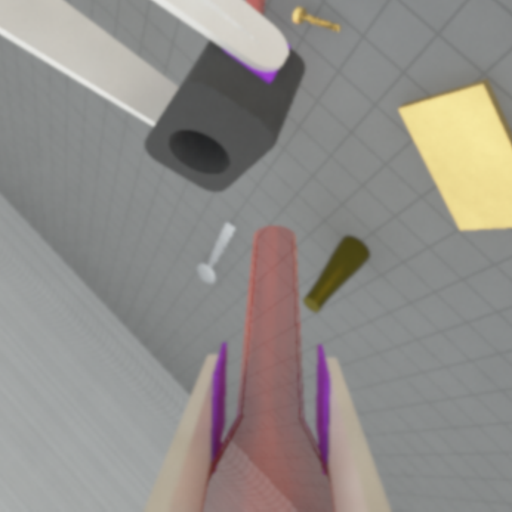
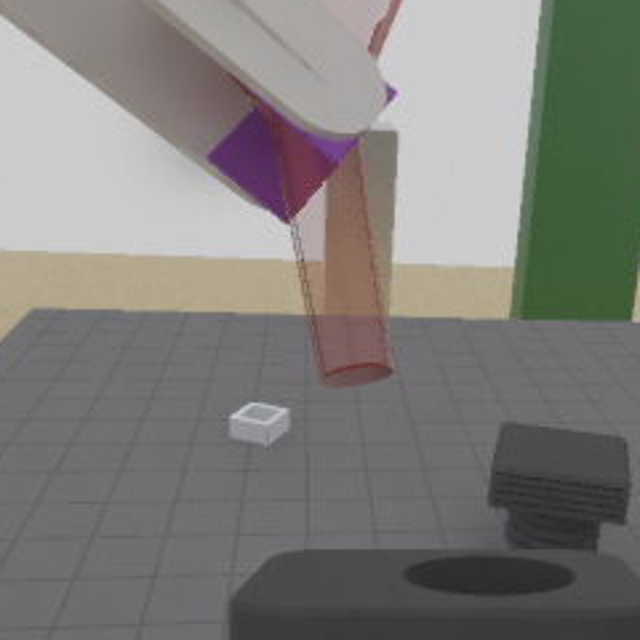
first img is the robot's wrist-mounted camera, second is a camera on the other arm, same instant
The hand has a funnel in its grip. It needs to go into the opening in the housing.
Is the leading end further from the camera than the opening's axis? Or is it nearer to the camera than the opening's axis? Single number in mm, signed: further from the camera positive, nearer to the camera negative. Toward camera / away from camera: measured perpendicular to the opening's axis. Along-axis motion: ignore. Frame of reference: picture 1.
-11

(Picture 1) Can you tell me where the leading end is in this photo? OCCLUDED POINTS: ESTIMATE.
[274, 237]

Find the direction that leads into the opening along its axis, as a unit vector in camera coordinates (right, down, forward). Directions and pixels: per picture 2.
[-0.01, 1.00, -0.04]

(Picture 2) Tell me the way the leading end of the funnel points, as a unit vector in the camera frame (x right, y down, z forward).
[0.19, 0.95, -0.24]

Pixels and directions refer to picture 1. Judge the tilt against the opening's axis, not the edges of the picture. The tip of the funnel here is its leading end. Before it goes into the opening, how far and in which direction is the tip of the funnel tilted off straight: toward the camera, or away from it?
8° away from the camera

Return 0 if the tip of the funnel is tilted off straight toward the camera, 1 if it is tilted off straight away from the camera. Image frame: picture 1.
1

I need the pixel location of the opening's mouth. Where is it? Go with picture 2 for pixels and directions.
[489, 573]

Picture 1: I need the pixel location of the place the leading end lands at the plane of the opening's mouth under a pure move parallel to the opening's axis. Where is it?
[297, 172]

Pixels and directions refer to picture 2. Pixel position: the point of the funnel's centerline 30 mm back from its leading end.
[324, 182]

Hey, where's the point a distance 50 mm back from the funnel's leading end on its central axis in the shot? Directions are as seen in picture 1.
[269, 473]

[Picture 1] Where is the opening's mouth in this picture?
[199, 153]

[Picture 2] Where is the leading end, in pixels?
[357, 377]

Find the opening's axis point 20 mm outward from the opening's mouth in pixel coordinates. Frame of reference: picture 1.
[169, 207]

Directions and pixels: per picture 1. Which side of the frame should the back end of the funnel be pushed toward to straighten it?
Left

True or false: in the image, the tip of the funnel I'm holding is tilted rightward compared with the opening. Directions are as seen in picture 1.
False

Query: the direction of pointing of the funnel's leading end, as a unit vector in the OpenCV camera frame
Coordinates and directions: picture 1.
[0.02, -0.74, 0.68]

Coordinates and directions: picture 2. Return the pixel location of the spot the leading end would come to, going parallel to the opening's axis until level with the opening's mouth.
[355, 533]

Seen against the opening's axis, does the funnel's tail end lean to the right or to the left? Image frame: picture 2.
Left
